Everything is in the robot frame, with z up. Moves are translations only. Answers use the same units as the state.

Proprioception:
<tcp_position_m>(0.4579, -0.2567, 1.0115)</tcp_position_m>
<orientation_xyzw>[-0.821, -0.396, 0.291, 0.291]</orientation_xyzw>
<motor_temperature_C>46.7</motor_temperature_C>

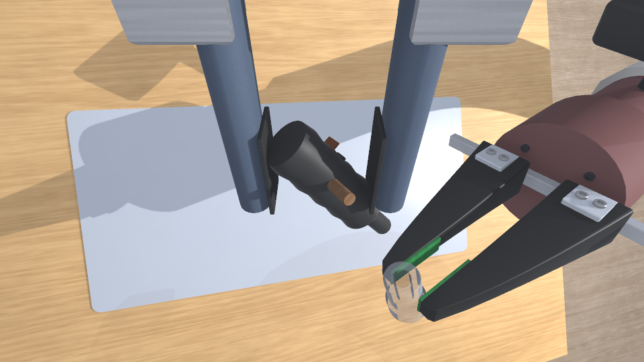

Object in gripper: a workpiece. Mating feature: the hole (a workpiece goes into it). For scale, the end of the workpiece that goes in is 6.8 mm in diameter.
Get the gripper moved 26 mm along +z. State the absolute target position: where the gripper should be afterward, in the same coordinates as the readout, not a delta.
(0.4579, -0.2567, 1.0375)
